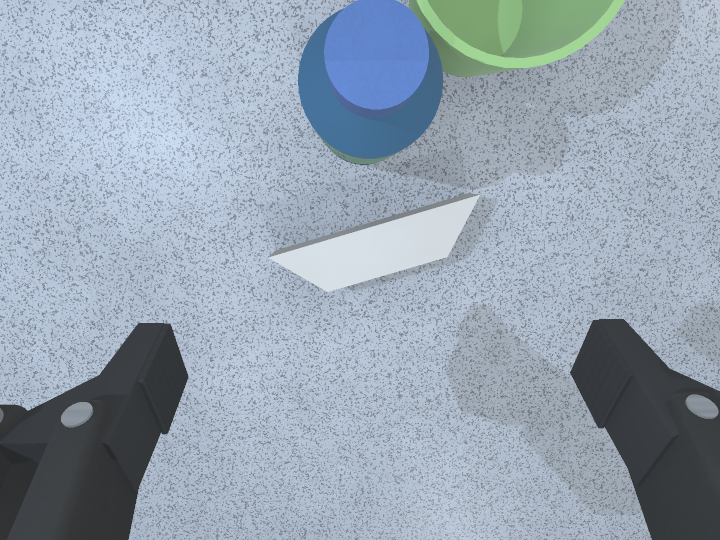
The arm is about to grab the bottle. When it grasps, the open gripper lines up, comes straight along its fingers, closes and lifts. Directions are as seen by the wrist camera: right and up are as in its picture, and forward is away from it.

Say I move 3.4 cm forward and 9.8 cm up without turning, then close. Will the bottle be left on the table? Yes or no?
No
